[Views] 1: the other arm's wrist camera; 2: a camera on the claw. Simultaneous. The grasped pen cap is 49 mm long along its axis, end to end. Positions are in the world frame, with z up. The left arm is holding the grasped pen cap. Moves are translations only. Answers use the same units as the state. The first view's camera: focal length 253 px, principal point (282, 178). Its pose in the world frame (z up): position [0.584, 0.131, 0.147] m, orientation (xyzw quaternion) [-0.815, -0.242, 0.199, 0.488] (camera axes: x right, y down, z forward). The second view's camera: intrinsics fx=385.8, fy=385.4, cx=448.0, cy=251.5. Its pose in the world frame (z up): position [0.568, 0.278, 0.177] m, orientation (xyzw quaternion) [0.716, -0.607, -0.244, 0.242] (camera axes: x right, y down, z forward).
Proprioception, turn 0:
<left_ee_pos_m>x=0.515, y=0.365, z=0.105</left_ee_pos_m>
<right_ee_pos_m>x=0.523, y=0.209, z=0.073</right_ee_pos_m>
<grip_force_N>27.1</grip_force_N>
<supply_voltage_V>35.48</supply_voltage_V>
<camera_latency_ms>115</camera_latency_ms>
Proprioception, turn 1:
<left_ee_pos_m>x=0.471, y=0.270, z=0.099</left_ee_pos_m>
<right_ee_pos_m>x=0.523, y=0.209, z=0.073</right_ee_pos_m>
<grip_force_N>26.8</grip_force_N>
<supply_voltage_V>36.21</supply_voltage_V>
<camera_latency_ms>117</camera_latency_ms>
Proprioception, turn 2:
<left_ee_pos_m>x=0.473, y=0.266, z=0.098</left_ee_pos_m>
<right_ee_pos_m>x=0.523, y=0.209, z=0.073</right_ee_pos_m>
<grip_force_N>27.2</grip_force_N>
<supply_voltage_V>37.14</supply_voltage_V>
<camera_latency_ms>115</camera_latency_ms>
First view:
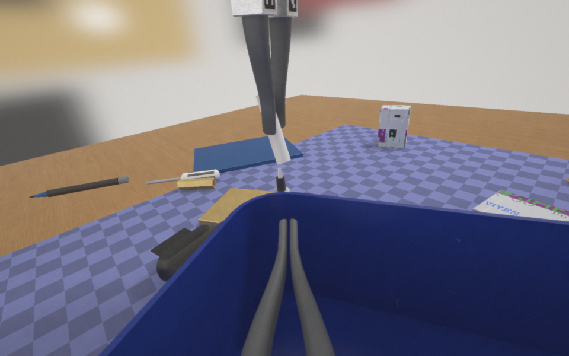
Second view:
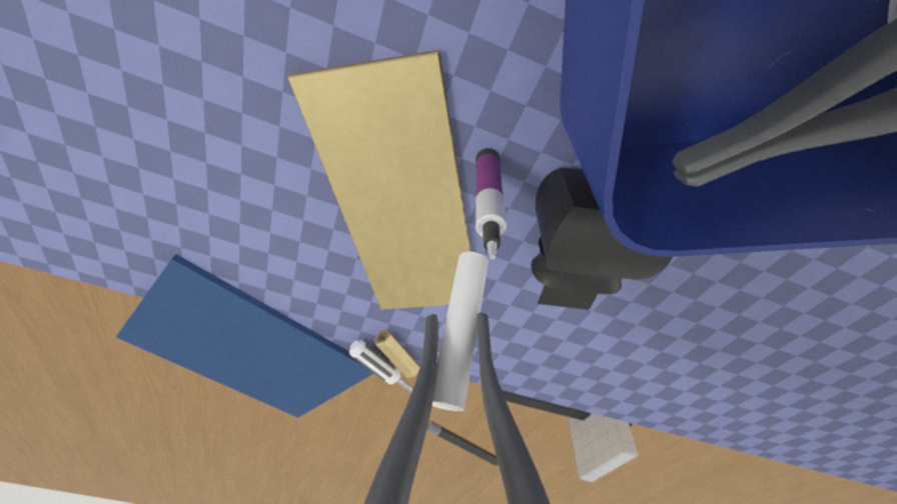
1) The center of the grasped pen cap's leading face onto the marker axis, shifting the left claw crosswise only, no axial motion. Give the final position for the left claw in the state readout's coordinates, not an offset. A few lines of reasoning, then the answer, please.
Now at x=0.473, y=0.266, z=0.098
Move by x=0.001, y=-0.006, z=0.000
x: 0.473 + 0.001 = 0.474
y: 0.266 - 0.006 = 0.260
z: 0.098 + 0.000 = 0.098
Final answer: x=0.474, y=0.260, z=0.098
